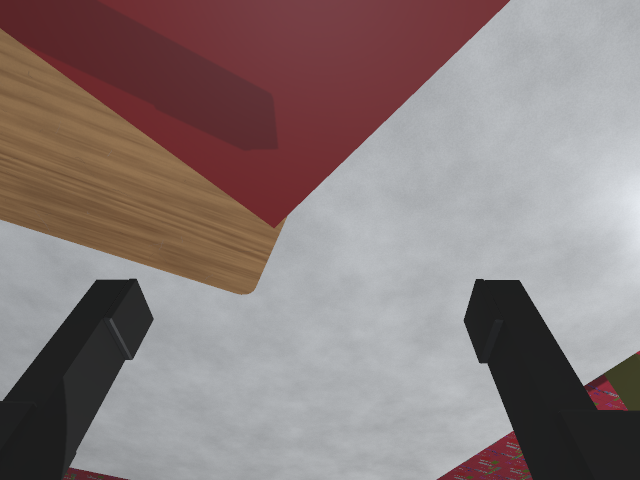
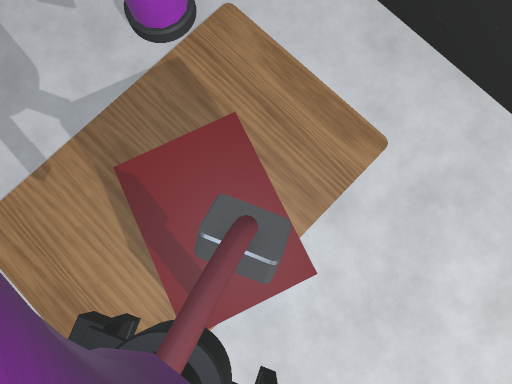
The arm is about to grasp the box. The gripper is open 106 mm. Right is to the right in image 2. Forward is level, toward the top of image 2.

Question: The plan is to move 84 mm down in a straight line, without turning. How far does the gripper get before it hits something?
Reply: All the way
